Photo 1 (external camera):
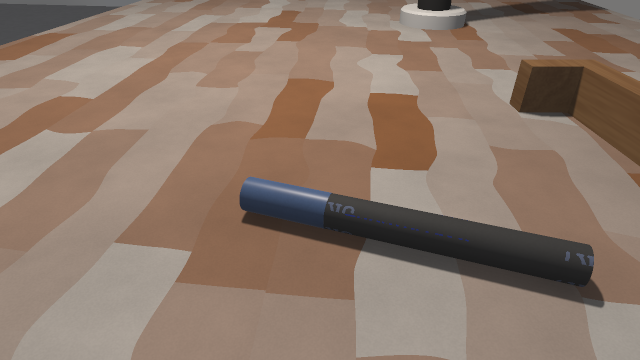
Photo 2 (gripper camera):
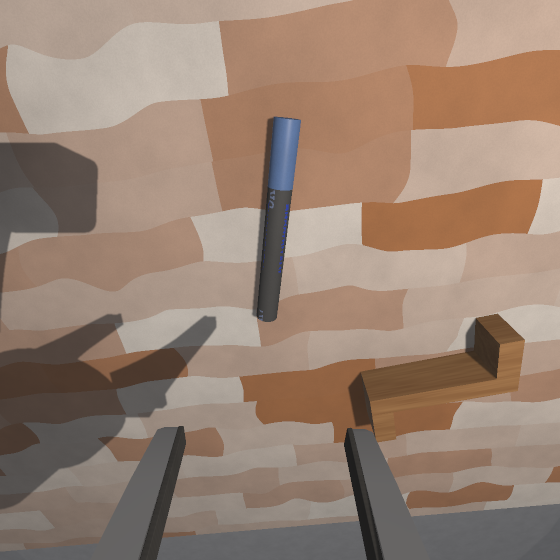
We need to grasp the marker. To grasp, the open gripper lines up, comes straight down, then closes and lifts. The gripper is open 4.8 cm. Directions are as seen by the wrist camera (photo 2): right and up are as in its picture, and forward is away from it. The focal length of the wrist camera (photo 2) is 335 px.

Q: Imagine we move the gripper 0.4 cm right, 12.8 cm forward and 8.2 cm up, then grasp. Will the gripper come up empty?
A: No
